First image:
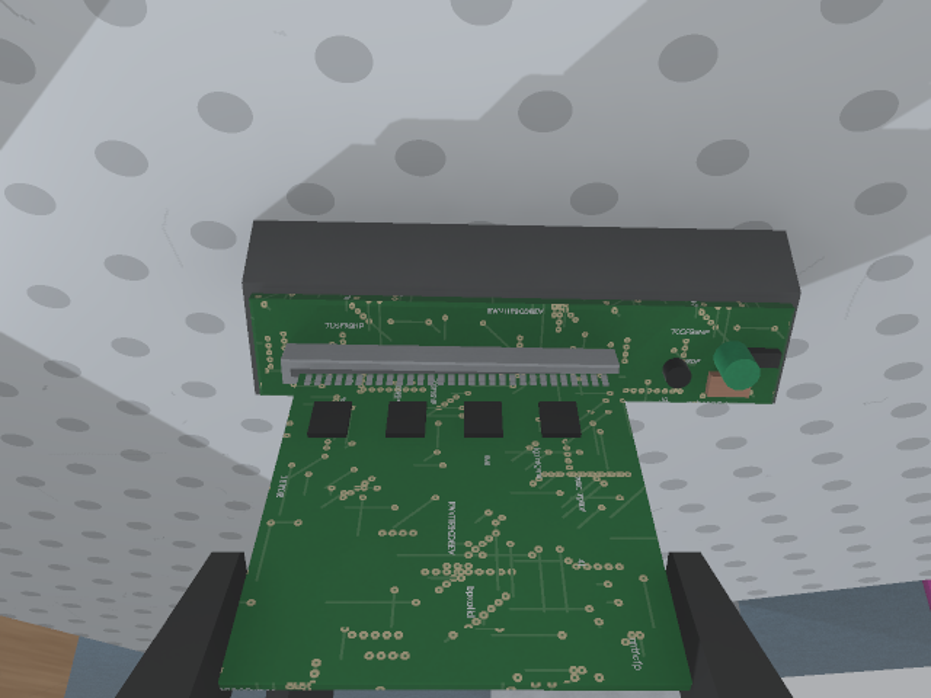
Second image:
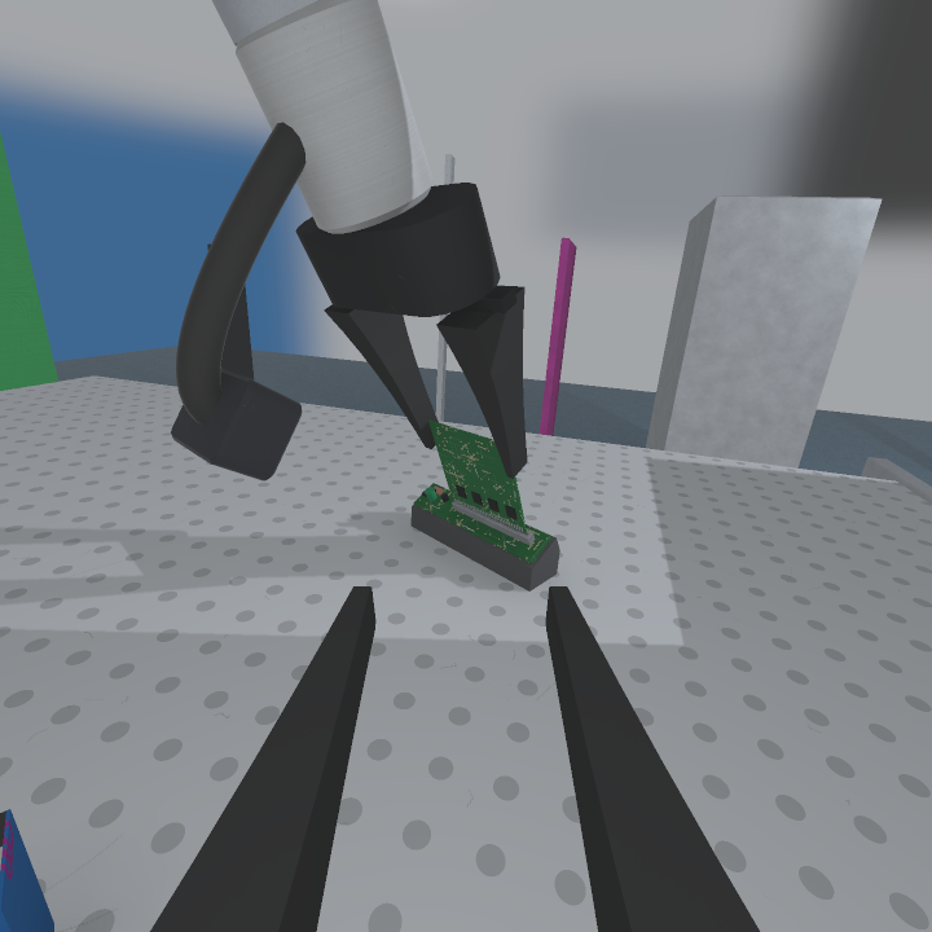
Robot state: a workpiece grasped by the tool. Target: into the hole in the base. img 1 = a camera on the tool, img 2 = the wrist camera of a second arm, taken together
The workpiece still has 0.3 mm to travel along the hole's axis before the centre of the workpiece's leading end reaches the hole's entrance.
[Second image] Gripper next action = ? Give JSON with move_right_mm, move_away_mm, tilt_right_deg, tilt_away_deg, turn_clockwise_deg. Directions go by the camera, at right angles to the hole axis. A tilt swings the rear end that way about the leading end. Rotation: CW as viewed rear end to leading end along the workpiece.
{"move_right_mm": 1.0, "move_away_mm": -1.4, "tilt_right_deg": -6, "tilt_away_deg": -4, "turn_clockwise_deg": 1}
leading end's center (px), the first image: [458, 376]
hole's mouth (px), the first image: [450, 375]
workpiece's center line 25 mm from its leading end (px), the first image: [457, 464]
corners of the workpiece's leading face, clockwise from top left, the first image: [305, 372], [612, 373], [611, 379], [306, 379]
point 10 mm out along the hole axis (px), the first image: [449, 402]
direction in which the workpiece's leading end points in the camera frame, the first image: [0.00, -0.59, 0.81]
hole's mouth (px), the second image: [489, 516]
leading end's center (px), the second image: [487, 515]
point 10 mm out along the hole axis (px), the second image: [485, 506]
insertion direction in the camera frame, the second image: [0.29, 0.71, 0.64]
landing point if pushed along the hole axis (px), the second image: [487, 515]
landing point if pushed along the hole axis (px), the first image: [458, 375]
